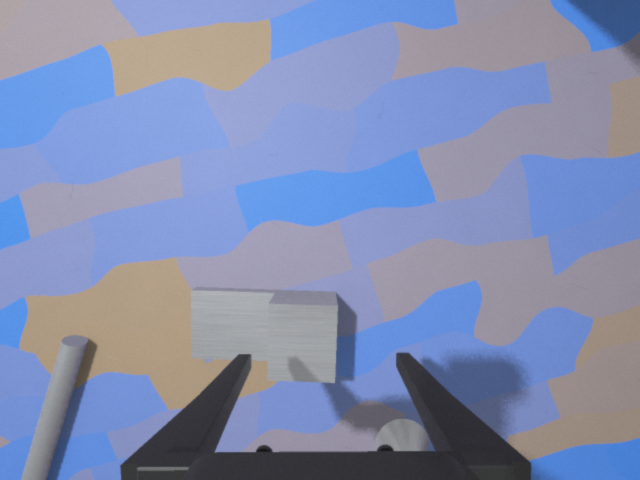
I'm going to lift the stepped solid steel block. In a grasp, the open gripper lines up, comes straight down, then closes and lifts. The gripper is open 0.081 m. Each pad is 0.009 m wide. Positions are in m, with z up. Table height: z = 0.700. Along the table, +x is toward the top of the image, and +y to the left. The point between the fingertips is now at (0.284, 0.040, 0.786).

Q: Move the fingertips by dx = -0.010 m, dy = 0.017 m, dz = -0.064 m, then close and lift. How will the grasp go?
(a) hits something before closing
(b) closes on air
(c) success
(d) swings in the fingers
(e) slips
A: c
